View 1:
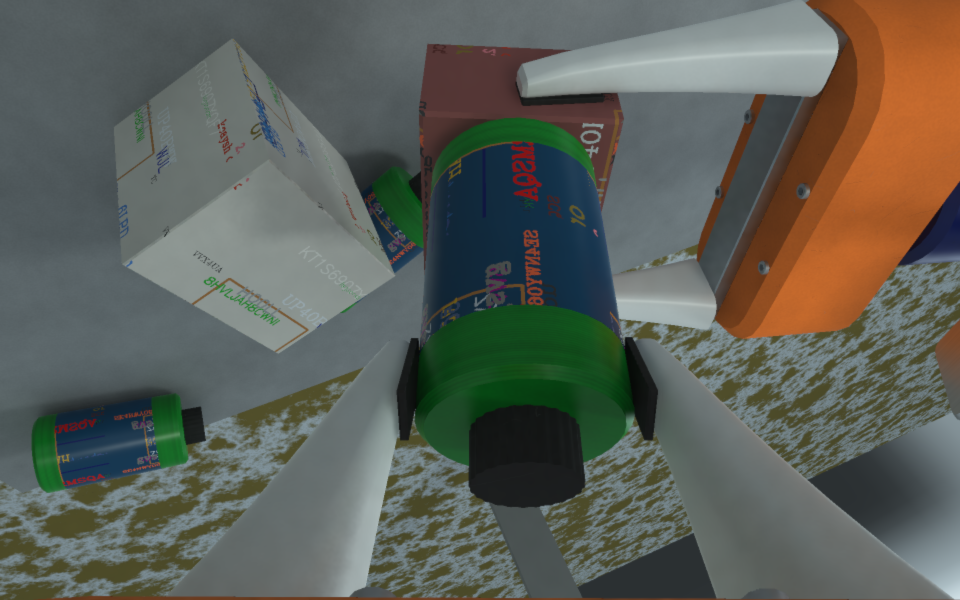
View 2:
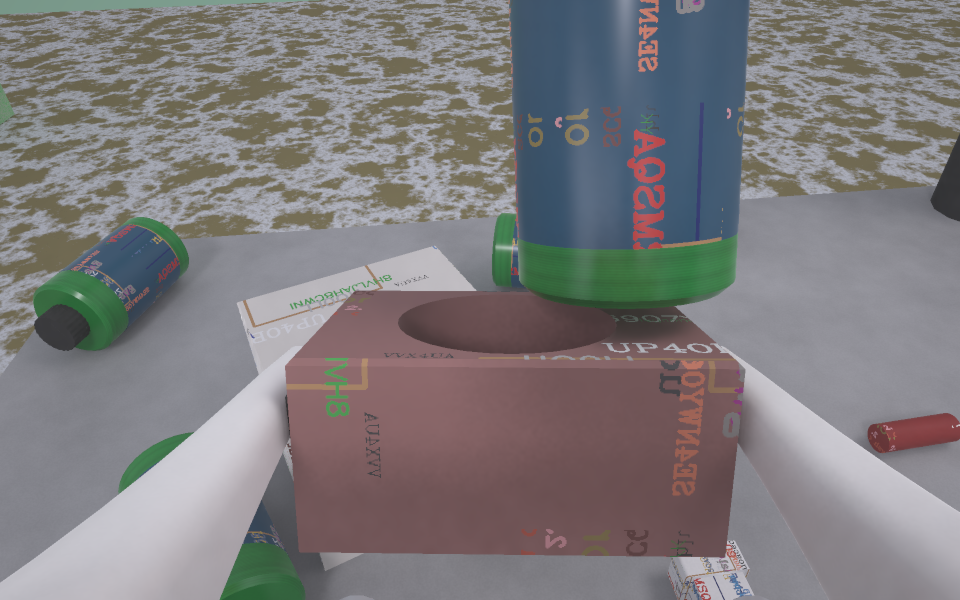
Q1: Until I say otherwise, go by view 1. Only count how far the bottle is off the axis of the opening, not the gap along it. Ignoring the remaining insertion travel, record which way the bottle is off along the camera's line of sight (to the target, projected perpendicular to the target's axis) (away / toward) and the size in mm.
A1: Toward, 26.1 mm
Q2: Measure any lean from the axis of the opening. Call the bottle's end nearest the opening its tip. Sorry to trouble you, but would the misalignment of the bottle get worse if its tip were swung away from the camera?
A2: No
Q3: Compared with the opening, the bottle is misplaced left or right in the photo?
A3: Right
